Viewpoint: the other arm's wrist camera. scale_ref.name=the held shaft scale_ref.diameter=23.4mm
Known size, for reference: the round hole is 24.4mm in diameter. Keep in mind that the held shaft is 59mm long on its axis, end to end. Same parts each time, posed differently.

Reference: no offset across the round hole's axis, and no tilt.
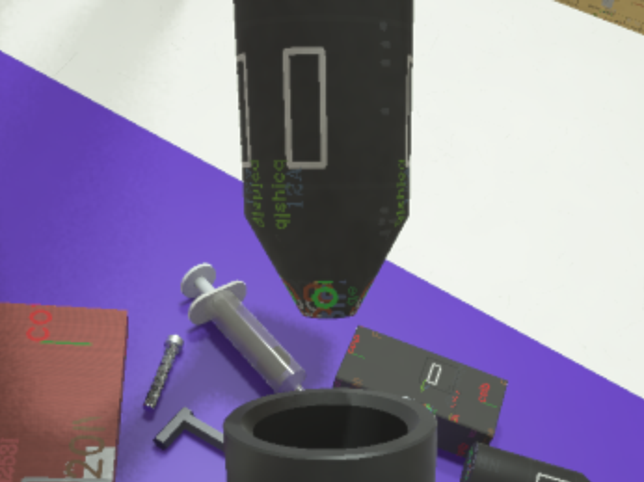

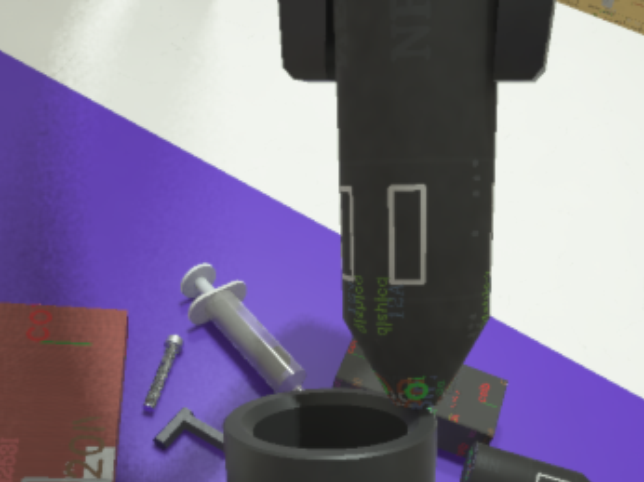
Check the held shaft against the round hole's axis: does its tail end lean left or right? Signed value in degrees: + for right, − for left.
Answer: -1
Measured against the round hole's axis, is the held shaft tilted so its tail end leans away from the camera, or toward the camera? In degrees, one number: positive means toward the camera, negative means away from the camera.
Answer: -2
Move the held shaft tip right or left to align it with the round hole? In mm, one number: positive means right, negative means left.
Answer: -14
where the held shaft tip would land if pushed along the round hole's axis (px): x=415, y=403

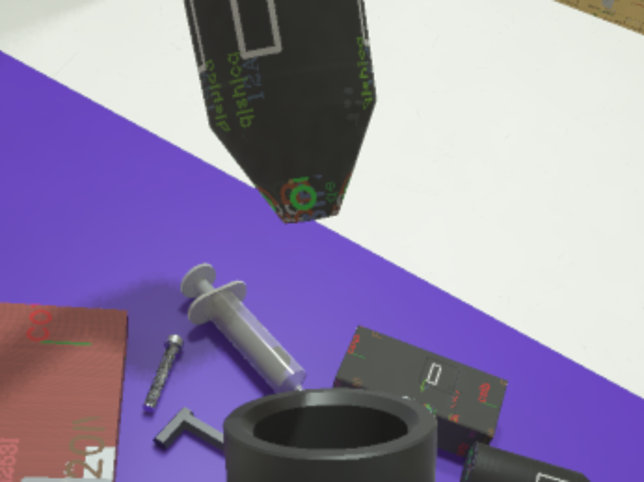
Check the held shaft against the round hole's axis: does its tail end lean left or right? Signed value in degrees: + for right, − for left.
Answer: -9
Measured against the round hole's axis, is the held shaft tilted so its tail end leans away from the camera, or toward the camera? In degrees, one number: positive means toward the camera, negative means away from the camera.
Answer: 0
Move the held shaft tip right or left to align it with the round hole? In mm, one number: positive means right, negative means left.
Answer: 2
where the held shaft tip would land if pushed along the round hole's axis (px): x=315, y=414

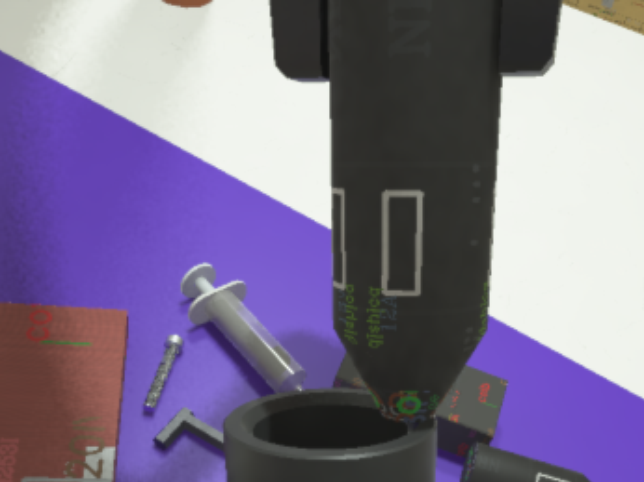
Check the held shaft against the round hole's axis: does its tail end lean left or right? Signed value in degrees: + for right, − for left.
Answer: 0
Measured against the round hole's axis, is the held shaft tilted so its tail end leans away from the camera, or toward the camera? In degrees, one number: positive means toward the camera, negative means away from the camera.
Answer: 0
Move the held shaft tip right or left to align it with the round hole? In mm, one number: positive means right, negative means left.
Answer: -12
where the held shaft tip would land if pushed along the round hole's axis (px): x=407, y=414

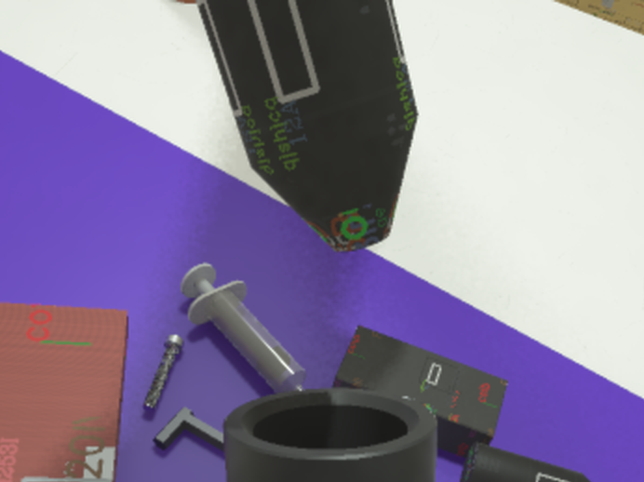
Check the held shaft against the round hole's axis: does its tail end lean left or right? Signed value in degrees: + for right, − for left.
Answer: -16
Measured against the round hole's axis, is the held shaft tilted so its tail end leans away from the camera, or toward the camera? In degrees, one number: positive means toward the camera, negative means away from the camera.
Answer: 6
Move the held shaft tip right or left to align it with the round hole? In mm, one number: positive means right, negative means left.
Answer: -5
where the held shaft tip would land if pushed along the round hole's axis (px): x=362, y=420

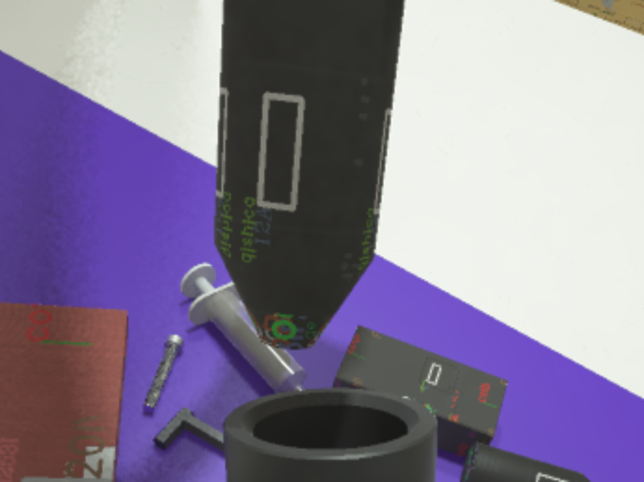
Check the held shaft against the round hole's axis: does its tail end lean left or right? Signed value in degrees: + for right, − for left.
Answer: 6
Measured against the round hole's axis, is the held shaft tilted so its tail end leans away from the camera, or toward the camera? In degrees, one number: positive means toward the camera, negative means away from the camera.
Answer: 2
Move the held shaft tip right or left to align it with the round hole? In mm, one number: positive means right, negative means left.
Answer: 6
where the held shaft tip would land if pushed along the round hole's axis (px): x=290, y=414
